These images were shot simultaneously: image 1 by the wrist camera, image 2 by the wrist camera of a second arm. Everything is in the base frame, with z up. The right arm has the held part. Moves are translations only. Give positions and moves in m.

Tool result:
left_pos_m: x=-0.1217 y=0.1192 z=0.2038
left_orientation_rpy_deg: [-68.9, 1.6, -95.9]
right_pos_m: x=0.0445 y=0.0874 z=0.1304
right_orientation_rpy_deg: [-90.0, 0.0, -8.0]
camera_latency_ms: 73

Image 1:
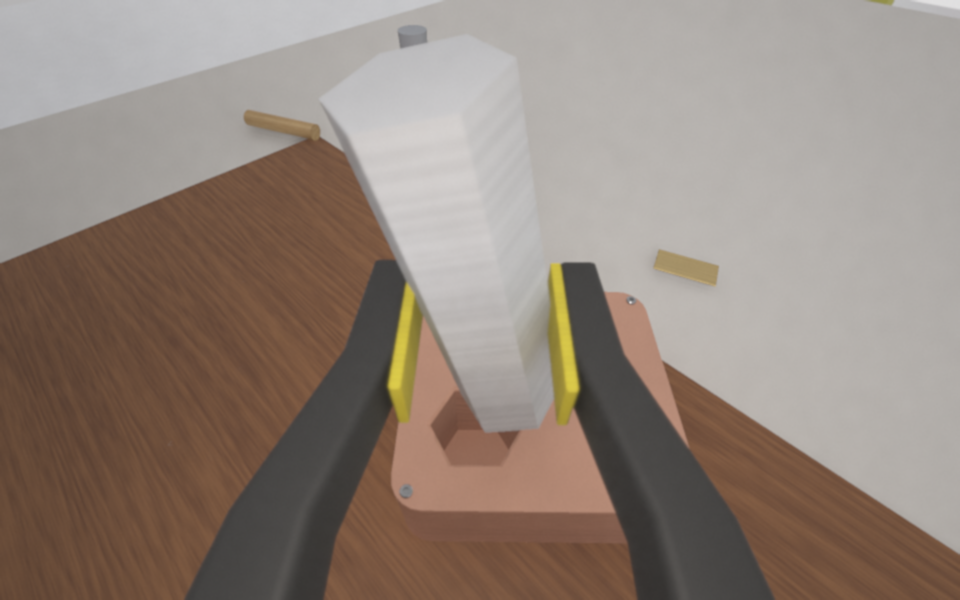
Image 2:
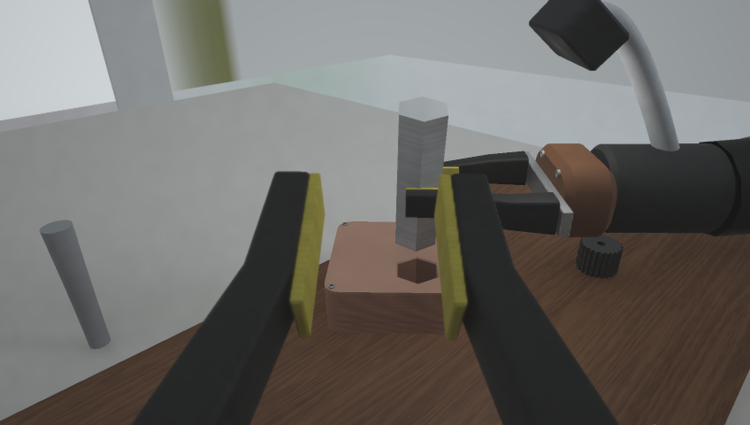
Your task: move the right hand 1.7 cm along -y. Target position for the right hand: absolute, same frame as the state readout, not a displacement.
x=0.0445 y=0.0704 z=0.1304
